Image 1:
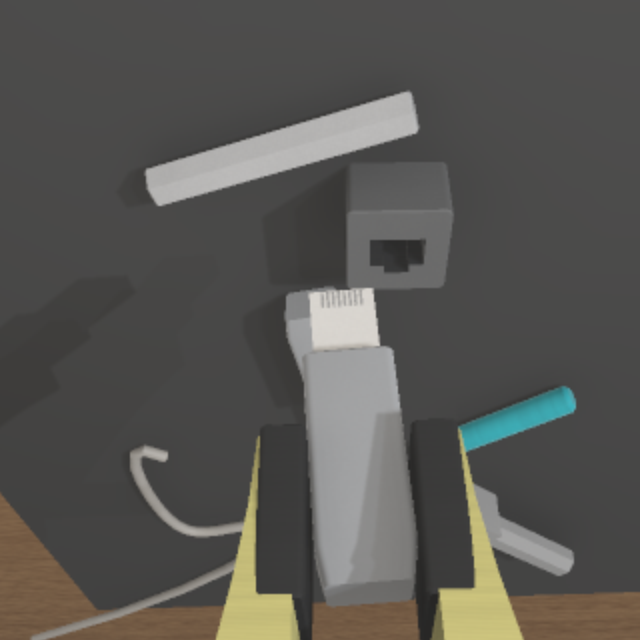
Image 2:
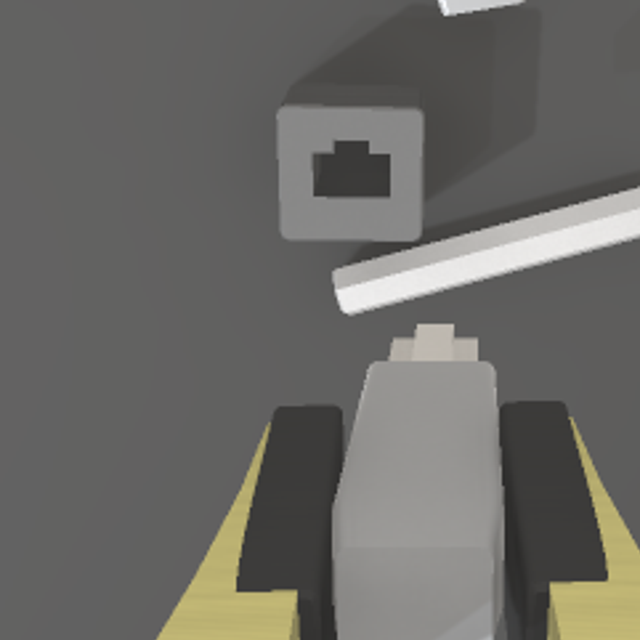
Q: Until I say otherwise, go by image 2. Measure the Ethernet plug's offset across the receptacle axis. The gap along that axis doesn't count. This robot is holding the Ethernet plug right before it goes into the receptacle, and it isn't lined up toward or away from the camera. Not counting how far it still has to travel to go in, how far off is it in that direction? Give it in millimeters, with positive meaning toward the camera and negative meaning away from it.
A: -17 mm

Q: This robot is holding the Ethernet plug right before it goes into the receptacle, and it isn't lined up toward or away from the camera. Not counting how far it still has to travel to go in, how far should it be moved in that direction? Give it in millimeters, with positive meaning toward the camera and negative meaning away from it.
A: +17 mm

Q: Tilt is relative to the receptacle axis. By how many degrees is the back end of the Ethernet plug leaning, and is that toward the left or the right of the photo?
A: 4°, toward the left.

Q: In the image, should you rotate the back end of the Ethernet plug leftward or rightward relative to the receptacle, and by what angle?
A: Rightward, 4°

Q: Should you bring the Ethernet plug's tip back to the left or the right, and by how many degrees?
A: The left, 4°

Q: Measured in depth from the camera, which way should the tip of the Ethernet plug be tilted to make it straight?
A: Toward the camera

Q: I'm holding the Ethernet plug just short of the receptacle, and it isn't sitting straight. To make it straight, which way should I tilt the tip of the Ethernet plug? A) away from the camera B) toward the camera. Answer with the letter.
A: B

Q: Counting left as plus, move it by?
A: 13 mm
